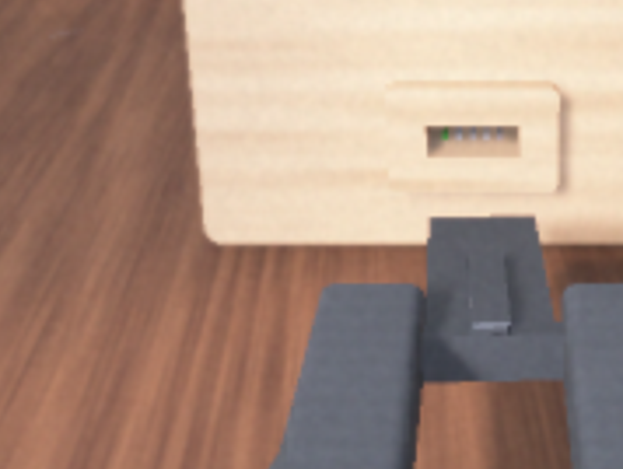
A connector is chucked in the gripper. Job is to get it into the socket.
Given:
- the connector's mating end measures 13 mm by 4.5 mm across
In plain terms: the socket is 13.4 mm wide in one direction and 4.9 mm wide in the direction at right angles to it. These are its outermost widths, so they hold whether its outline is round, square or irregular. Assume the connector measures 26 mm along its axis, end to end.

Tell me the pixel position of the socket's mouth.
[472, 141]

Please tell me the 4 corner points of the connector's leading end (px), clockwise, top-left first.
[428, 216], [535, 214], [534, 247], [429, 250]

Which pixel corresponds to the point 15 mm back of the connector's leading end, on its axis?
[486, 297]

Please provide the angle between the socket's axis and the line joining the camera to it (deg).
27°

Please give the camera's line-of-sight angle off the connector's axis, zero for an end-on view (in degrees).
27°

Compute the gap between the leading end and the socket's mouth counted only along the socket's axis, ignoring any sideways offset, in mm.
24.0 mm

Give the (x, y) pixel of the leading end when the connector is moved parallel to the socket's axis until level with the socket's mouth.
[483, 142]

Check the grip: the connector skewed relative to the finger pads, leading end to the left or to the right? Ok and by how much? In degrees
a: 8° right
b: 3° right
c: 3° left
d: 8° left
c

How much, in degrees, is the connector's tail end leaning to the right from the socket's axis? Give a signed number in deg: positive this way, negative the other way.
+2

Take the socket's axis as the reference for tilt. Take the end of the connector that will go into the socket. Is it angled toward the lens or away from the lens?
Away from the lens

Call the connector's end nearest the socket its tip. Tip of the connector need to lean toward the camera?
Yes

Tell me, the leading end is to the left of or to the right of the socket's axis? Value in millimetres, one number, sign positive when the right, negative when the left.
+1.6

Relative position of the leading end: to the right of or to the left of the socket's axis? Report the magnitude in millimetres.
right, 1.6 mm

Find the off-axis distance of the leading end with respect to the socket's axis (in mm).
1.6 mm
